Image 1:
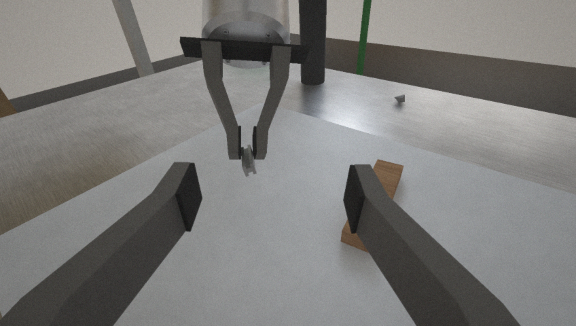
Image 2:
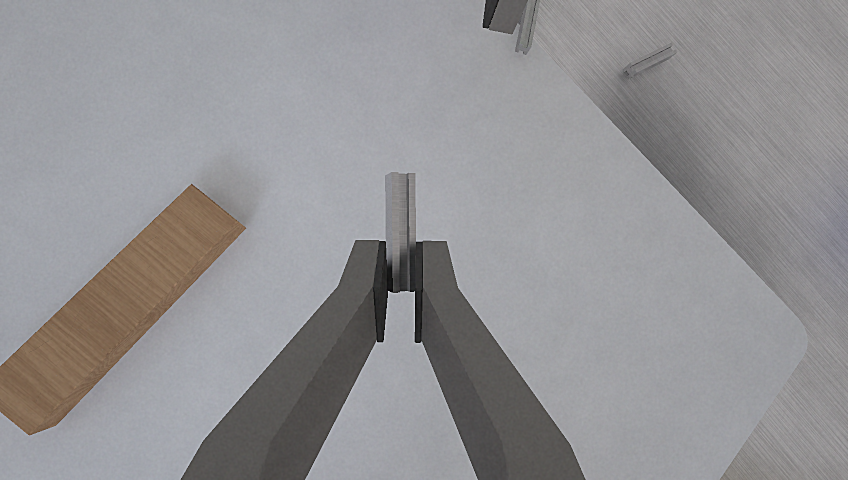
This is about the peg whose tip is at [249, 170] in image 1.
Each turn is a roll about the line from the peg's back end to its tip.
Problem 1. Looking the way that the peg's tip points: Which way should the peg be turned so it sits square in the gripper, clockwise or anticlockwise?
Anticlockwise

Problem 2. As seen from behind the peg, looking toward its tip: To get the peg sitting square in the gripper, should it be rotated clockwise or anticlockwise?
Anticlockwise
